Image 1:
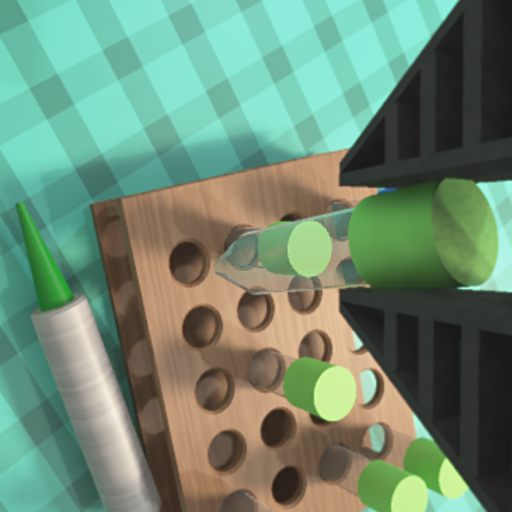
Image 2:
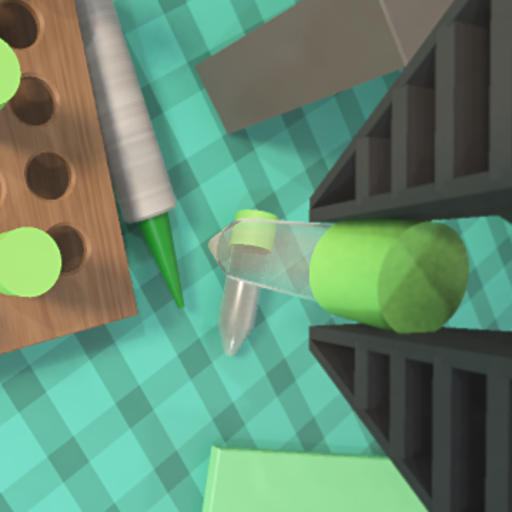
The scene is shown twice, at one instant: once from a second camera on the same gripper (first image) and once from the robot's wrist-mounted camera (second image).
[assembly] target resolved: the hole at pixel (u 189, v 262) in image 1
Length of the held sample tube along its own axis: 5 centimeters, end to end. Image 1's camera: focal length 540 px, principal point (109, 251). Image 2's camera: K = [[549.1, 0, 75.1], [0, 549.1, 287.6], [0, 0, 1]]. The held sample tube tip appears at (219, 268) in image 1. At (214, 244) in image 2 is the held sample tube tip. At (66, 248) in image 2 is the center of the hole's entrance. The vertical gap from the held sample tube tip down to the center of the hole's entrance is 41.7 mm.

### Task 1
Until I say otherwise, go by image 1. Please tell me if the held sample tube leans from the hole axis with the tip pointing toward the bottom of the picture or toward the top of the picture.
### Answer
Down

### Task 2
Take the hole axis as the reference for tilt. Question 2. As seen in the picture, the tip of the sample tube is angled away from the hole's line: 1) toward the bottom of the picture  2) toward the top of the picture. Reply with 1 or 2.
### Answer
1

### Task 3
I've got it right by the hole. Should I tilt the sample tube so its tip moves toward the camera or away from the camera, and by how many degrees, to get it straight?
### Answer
Tip away from the camera, 5°

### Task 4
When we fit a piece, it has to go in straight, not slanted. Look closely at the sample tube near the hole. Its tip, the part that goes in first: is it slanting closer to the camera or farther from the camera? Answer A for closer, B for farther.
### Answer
A

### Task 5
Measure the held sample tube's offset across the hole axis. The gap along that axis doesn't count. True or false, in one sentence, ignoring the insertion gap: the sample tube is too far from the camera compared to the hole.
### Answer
False, it is not too far from the camera.

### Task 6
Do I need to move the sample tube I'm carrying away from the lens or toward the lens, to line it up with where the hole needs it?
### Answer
I need to move it away from the lens.
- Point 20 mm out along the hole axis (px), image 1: (229, 266)
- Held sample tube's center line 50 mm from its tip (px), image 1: (465, 230)
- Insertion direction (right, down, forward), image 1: [-0.38, -0.02, 0.93]
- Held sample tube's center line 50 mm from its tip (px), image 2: (423, 280)
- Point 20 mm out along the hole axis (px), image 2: (97, 244)
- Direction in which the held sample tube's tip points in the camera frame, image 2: [-0.28, -0.16, 0.94]
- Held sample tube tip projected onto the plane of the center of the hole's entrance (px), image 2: (124, 252)
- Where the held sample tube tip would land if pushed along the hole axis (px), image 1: (135, 261)

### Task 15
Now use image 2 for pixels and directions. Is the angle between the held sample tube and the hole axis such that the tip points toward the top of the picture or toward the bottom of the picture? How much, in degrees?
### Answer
Up, 8 deg
